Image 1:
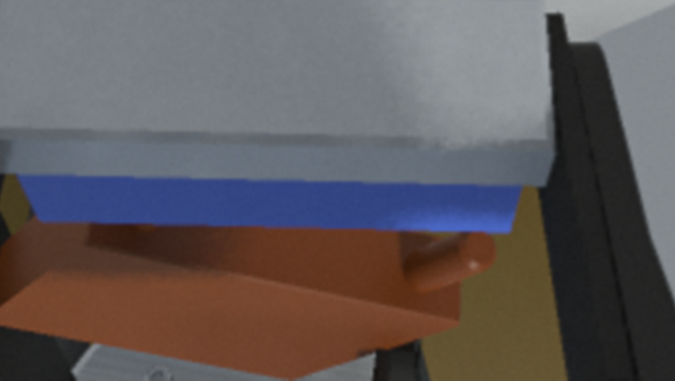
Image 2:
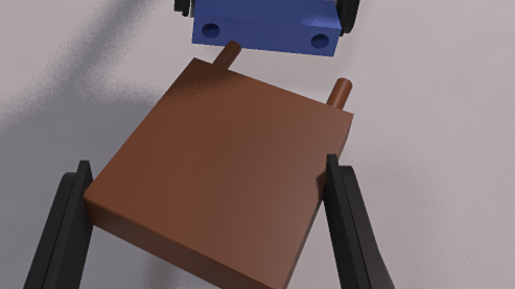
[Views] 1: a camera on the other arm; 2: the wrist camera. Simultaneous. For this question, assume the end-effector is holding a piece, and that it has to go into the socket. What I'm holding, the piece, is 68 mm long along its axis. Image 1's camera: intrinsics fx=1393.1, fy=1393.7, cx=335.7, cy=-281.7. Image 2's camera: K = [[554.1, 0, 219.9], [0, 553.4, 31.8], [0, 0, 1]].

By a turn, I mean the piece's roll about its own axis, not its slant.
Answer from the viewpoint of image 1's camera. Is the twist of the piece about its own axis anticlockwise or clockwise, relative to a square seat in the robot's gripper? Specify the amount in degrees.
4 deg anticlockwise
